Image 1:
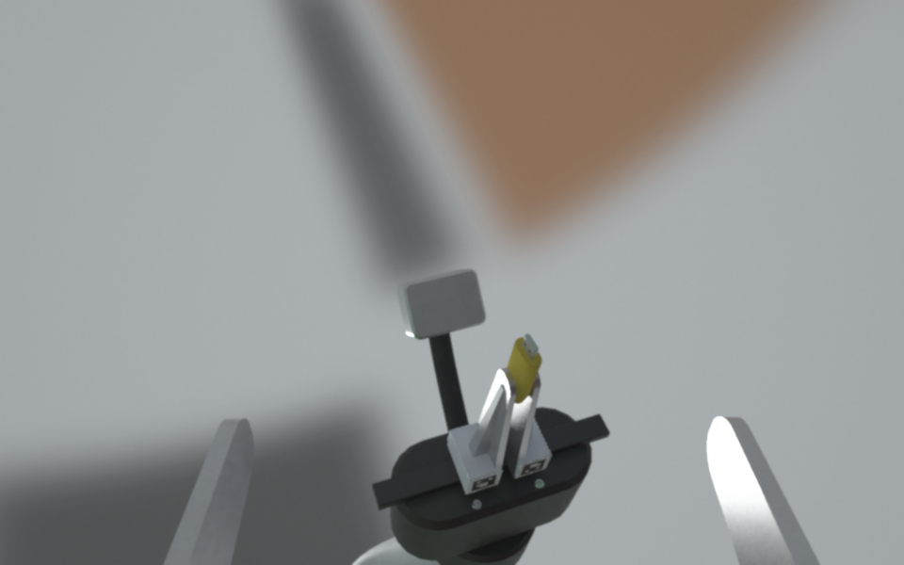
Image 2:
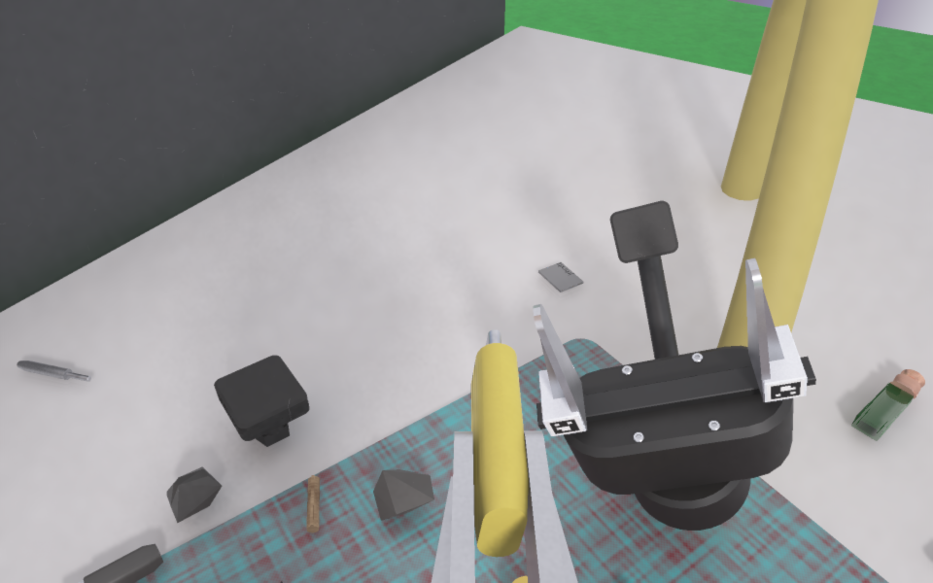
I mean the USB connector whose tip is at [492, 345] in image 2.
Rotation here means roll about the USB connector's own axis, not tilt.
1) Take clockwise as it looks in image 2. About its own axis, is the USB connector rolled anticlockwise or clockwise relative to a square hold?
clockwise
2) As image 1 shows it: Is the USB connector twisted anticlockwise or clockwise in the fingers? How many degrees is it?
7° anticlockwise
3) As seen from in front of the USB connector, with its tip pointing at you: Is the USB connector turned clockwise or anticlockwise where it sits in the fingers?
anticlockwise
